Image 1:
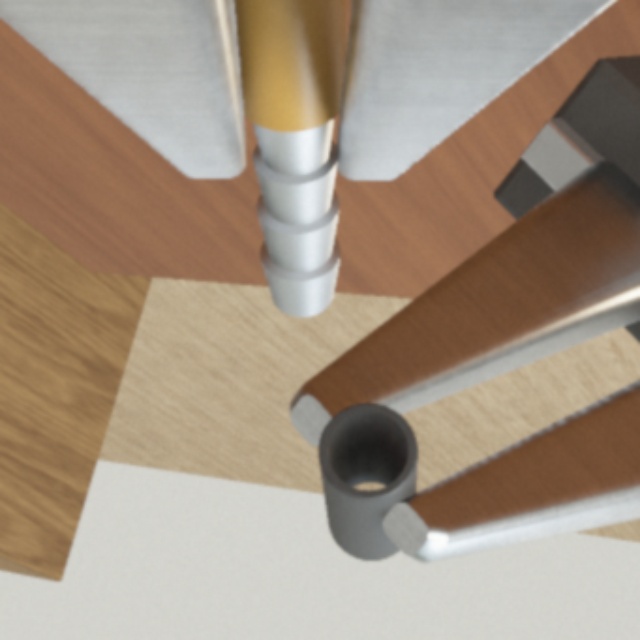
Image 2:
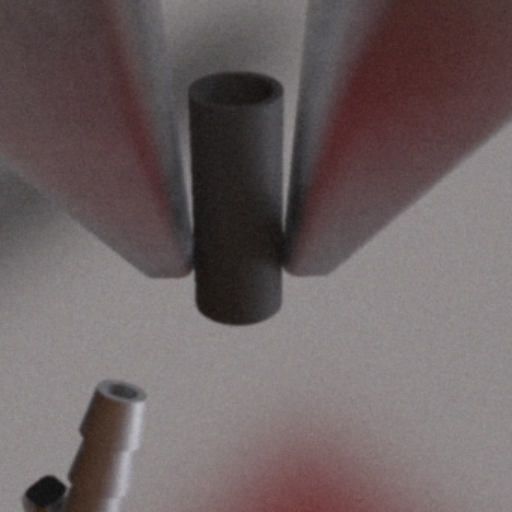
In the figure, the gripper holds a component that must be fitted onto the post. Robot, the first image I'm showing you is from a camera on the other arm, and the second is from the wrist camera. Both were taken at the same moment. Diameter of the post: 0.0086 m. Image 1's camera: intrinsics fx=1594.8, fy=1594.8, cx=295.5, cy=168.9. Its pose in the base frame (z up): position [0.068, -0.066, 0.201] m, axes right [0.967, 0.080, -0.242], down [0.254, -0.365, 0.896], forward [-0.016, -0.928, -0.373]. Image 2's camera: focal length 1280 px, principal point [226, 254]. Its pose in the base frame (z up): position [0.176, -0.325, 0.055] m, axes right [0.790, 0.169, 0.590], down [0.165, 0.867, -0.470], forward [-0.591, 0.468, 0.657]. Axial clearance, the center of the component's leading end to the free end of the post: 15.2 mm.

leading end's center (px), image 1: [368, 450]
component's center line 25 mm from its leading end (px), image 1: [370, 507]
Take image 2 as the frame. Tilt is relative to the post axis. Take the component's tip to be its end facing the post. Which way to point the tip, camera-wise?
Toward the camera.
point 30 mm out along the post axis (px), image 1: [311, 461]
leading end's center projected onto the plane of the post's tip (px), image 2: [209, 408]
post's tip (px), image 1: [302, 294]
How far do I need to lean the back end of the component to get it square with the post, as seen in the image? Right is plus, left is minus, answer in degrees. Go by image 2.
14°
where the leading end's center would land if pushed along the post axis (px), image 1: [367, 360]
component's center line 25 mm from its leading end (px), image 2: [236, 126]
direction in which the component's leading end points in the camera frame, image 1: [-0.05, -0.45, -0.89]
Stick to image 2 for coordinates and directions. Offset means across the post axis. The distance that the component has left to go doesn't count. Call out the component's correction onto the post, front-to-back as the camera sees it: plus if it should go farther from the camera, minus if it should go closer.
-2 mm
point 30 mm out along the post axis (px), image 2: [176, 174]
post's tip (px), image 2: [121, 391]
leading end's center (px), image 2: [238, 302]
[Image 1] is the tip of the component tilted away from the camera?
no
